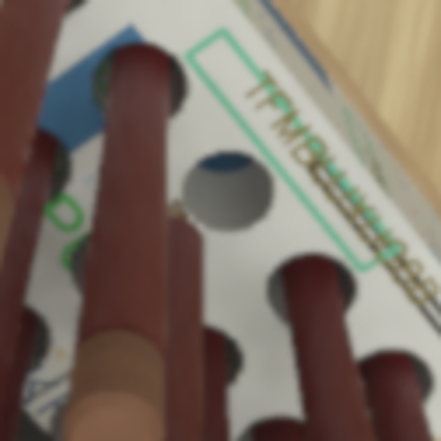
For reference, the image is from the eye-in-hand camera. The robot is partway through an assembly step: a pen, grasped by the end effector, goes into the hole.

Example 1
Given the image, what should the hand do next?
Shift the pen 9 mm right. Then slide it straight in.
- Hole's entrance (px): (228, 193)
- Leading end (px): (176, 200)
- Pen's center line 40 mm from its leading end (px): (166, 348)
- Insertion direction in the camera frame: [0.02, -0.33, 0.94]
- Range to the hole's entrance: 19.1 cm
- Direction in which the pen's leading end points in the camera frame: [0.05, -0.31, 0.95]
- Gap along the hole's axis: 4 mm
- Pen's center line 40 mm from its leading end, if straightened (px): (176, 355)
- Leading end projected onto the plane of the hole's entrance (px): (176, 190)
